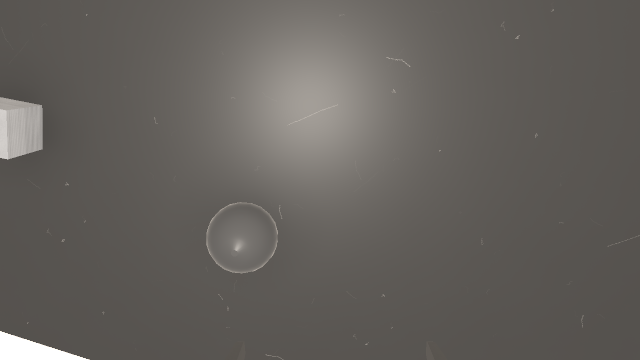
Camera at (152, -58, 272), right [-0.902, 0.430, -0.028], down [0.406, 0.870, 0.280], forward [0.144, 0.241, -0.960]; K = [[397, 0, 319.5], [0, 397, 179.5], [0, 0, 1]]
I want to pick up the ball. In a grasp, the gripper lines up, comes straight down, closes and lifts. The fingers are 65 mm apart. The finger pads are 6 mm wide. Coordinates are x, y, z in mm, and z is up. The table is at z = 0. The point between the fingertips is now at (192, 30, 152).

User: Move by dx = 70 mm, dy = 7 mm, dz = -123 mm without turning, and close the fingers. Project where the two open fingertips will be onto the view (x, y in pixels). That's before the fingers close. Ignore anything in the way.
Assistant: (198, 267) and (292, 266)

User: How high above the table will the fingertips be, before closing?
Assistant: 28 mm

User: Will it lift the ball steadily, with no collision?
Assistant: No

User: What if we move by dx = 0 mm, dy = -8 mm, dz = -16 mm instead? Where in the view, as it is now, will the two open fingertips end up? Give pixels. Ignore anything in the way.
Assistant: (244, 304) and (409, 304)

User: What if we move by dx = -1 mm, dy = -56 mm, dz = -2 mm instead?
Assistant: (169, 212) and (365, 210)
